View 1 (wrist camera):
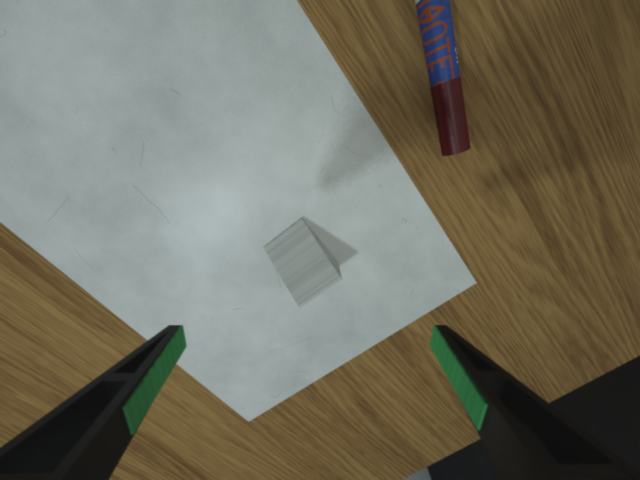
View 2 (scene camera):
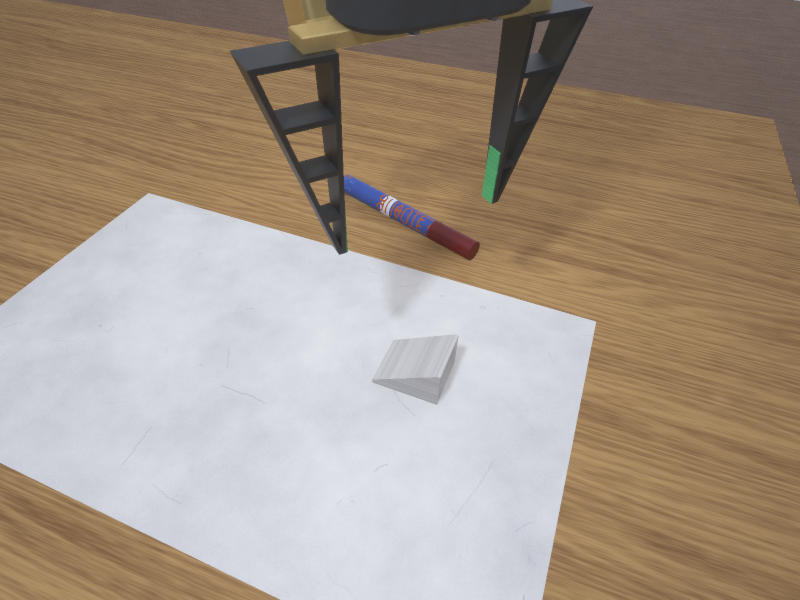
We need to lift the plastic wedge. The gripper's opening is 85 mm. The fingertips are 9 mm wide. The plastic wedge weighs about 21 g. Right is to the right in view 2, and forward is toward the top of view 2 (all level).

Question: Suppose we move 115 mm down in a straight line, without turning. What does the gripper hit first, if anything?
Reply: The table
